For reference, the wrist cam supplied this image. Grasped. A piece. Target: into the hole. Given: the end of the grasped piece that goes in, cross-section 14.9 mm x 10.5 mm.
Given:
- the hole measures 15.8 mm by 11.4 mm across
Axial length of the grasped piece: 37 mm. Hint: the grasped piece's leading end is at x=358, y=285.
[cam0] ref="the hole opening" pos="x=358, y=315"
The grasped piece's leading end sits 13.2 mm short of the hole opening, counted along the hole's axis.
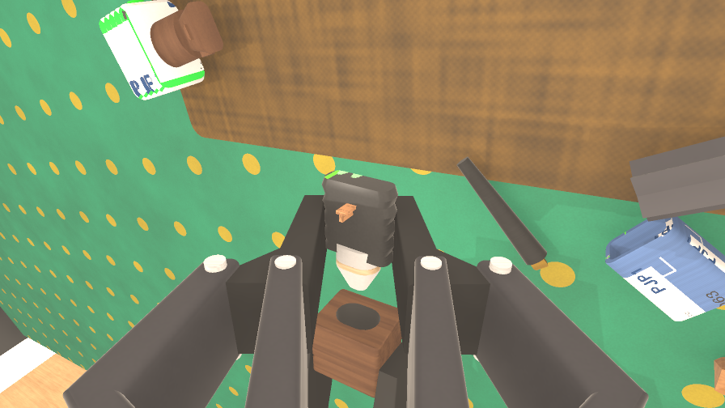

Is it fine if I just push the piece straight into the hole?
Not yet. Twist the piece 3 degrees counterclockwise, as seen from its tail end. Then slide it straight in.
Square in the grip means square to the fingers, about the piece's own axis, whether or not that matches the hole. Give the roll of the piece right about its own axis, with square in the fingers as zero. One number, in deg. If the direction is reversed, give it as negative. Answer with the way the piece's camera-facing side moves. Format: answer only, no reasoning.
-32
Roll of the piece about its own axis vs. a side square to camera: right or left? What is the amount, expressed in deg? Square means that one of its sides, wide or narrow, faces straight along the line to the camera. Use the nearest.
32 degrees left
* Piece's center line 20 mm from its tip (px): x=358, y=232
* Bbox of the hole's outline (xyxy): [336, 303, 380, 330]
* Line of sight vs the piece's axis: 52 degrees
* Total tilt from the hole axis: 0 degrees
